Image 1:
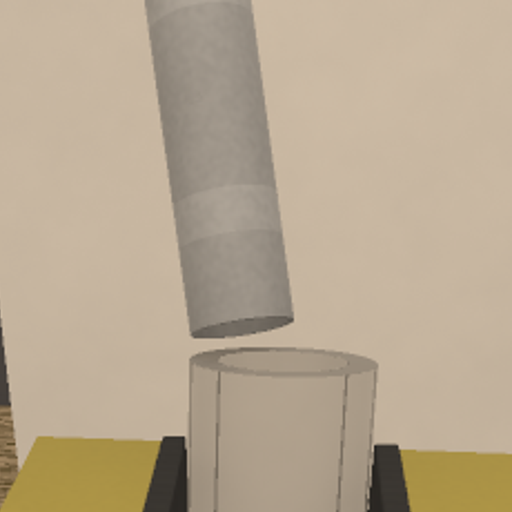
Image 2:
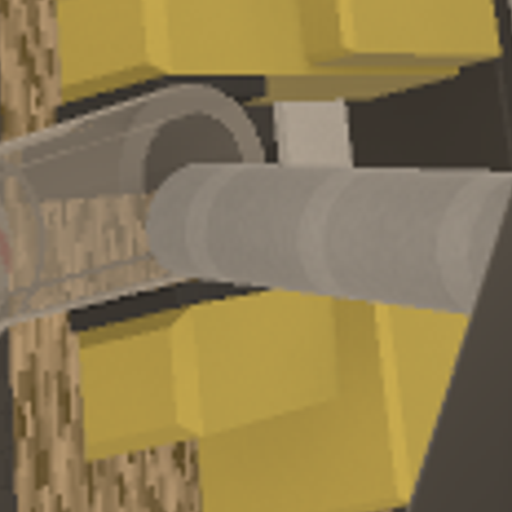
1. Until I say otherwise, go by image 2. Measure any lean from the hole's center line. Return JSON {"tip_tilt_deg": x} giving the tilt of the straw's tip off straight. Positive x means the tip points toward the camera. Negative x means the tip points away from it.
{"tip_tilt_deg": -17}
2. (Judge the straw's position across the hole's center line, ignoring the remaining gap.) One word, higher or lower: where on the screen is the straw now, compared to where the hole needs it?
lower
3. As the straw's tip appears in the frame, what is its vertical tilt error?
Tip tilted up
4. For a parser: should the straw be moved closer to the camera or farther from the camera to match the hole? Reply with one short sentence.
It should be moved farther from the camera.
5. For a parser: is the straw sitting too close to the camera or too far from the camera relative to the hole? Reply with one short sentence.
It is too close to the camera.
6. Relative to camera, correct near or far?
Far
